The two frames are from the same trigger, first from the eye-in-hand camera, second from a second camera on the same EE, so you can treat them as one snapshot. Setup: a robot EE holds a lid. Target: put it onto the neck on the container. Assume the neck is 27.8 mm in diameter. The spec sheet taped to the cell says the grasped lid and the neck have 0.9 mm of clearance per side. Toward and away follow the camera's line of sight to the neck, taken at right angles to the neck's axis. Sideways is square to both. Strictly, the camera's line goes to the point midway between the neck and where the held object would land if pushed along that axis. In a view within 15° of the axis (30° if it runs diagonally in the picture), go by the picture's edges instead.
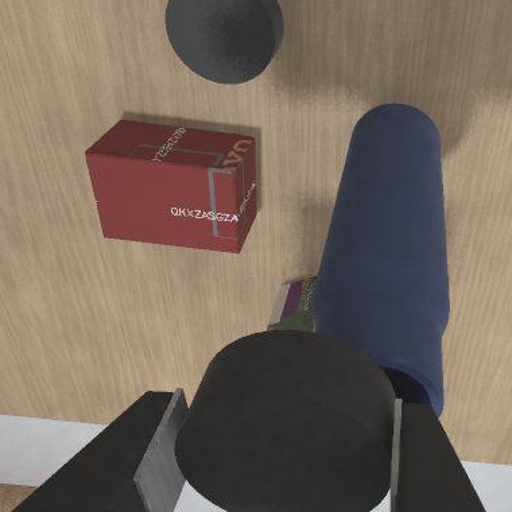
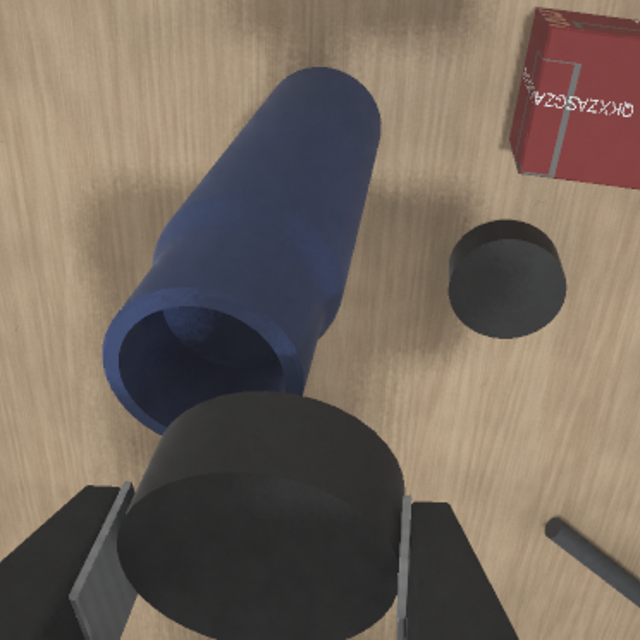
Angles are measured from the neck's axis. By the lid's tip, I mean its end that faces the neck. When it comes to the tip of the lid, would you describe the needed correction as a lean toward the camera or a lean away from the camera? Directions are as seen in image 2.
Away
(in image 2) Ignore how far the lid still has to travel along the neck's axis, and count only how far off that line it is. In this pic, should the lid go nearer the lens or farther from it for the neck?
Nearer
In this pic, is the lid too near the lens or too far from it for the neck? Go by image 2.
Too far
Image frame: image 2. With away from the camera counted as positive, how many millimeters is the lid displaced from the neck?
6 mm
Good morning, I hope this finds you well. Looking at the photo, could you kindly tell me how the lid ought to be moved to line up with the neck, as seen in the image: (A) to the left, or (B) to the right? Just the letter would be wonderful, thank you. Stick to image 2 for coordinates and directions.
A
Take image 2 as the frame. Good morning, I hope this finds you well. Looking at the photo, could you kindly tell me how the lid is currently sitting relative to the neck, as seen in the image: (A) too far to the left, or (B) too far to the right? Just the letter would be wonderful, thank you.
B
